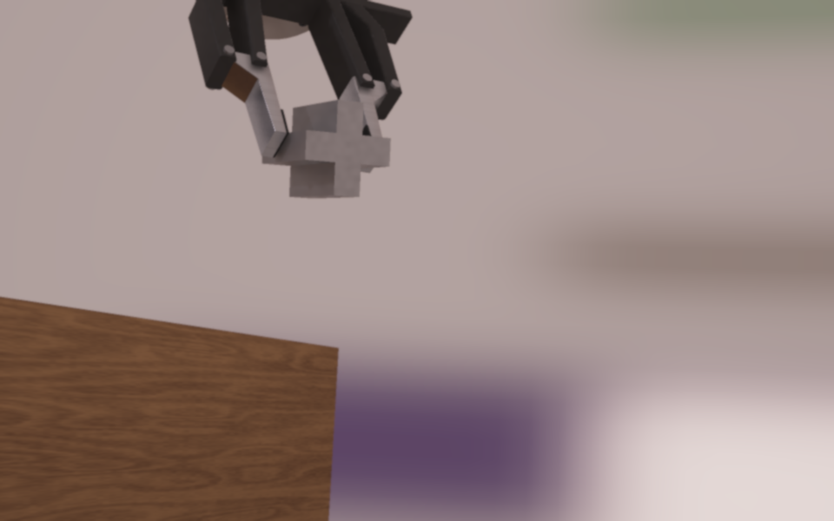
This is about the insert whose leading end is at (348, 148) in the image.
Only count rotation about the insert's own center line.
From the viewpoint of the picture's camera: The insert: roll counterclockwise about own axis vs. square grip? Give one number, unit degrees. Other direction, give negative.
4
